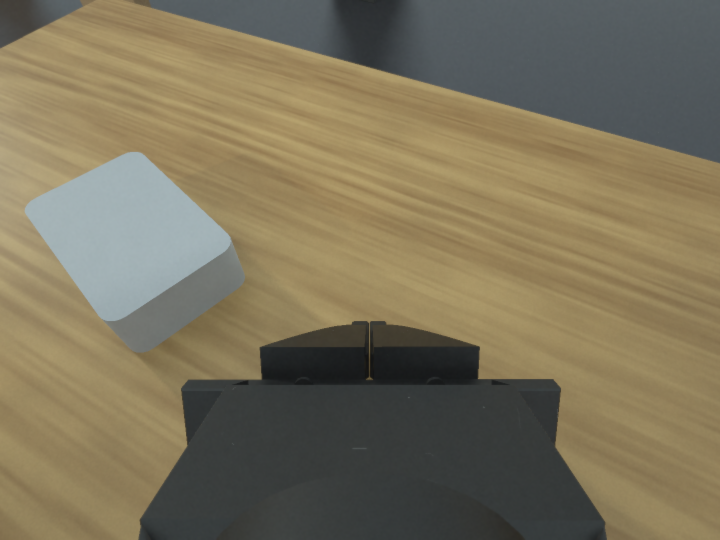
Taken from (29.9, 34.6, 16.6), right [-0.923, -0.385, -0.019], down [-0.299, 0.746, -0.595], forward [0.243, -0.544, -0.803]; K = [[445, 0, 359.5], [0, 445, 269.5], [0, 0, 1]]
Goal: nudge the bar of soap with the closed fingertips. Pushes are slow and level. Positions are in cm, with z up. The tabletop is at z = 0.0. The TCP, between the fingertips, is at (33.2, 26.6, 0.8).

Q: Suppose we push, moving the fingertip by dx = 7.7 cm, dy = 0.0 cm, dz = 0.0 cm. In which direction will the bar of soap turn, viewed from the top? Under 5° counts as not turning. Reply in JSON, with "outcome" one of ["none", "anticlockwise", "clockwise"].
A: {"outcome": "none"}

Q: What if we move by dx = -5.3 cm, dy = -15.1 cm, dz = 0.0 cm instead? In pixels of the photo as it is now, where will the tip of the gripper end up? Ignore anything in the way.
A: (559, 140)

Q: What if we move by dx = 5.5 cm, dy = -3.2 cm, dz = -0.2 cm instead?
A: (285, 239)
